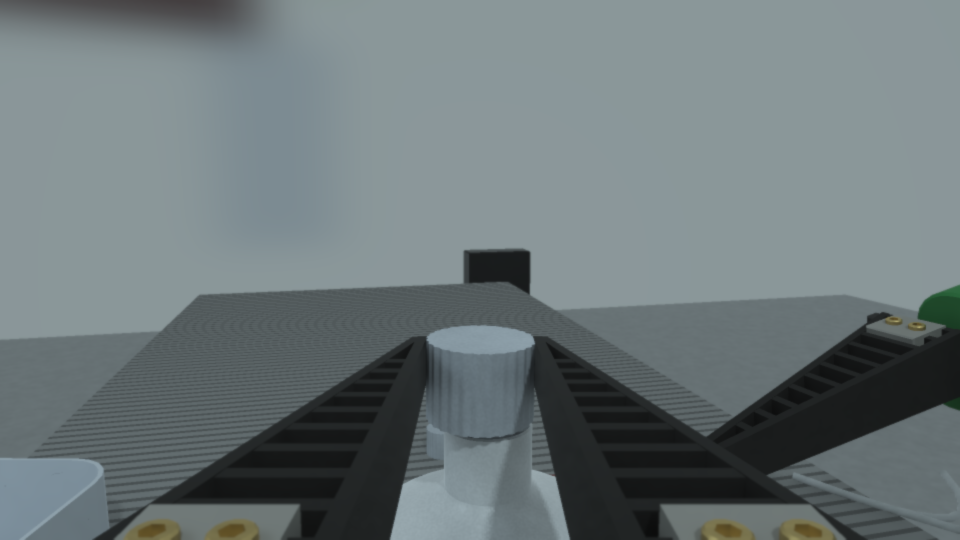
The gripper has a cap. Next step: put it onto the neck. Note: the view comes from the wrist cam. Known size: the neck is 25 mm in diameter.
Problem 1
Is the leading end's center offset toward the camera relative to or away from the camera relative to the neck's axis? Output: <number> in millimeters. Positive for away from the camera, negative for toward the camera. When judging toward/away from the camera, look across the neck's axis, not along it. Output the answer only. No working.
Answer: -1.1
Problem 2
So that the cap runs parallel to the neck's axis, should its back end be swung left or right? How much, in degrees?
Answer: 1.0 degrees left
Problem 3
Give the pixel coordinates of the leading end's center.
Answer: [479, 415]
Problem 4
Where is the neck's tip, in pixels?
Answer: [487, 421]
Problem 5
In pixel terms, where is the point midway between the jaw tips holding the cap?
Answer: [479, 356]
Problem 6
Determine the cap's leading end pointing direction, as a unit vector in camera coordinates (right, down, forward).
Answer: [-0.02, 0.99, 0.15]
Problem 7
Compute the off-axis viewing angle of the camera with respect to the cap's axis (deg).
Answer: 68.1
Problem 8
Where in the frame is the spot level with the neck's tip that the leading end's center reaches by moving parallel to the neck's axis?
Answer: [479, 423]
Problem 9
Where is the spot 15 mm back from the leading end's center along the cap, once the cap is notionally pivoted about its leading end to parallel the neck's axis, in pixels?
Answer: [479, 363]
